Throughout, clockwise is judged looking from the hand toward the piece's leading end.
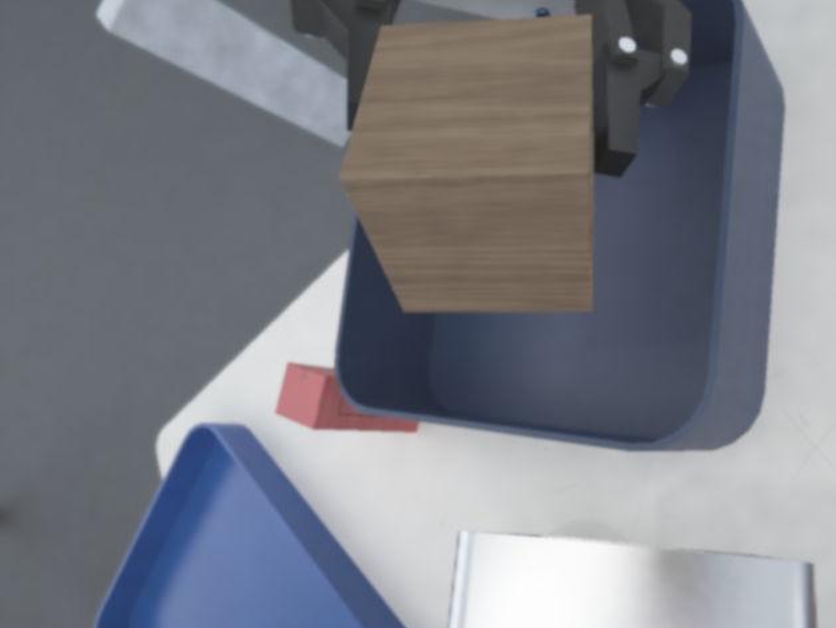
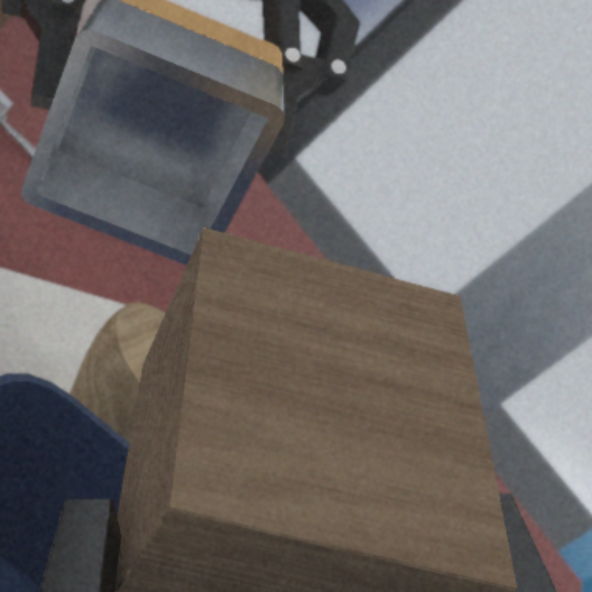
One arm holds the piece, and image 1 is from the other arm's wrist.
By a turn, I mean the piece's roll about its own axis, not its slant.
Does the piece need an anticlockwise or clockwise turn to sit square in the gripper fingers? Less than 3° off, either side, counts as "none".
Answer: anticlockwise
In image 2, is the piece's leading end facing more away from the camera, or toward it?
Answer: away
